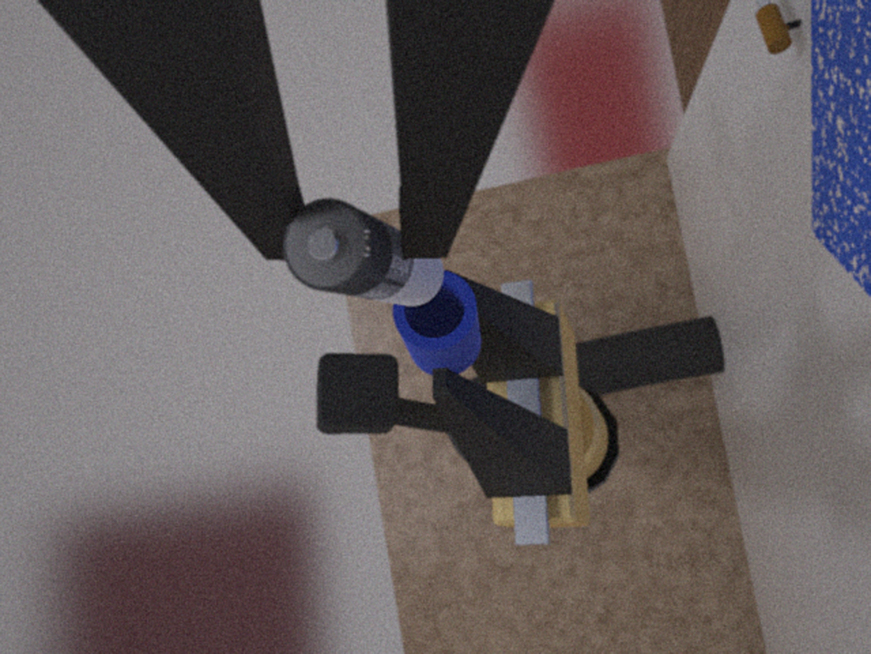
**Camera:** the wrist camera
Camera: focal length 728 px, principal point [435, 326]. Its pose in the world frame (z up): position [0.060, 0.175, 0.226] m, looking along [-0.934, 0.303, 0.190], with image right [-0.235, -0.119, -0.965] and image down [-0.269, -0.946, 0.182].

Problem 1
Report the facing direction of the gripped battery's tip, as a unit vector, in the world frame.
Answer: [-0.97, 0.25, -0.04]

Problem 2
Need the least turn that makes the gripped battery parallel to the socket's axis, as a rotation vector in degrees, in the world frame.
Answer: [2, 10, 14]

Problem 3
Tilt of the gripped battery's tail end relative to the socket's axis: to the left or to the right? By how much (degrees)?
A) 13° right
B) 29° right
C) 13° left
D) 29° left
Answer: C

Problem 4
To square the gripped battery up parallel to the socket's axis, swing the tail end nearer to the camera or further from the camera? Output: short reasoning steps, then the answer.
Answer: Tip at [412, 273]
50 mm back along its center line: [325, 244]
If it were straight, that would be at [371, 155]
The difference has a component of 62.2 px nearer to the camera
At about 5.82 px/mm, that's 62.2 / 5.82 = 10.7 mm
Its tail end leans asin(10.7 / 50) = 12° that way, so its tip points further from the camera
Answer: further
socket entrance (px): [434, 309]
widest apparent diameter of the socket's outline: 60 px
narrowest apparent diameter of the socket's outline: 57 px
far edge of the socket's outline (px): [425, 282]
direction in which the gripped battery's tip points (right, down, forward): [0.23, 0.02, 0.97]
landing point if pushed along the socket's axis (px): [425, 311]
